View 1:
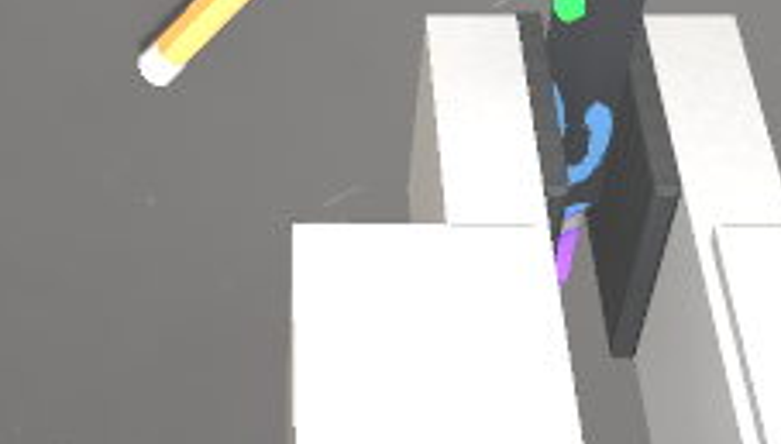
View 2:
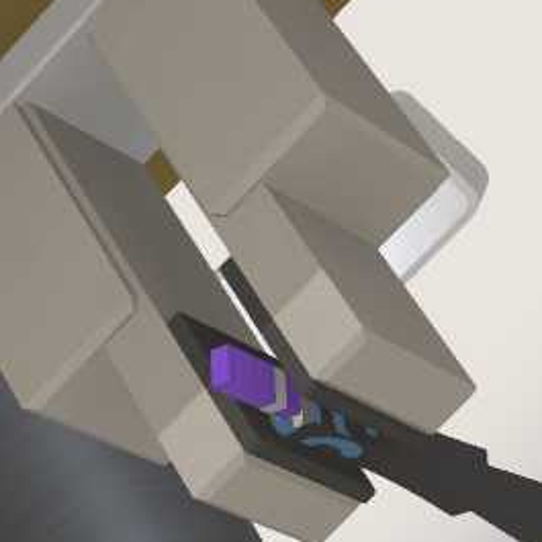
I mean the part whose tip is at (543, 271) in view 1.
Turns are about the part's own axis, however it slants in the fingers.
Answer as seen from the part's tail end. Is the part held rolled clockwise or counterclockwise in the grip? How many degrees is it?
Counterclockwise, 28°
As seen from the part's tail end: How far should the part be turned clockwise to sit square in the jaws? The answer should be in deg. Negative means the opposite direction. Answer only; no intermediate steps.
28
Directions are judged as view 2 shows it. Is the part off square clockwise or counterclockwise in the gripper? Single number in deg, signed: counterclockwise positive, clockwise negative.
-28
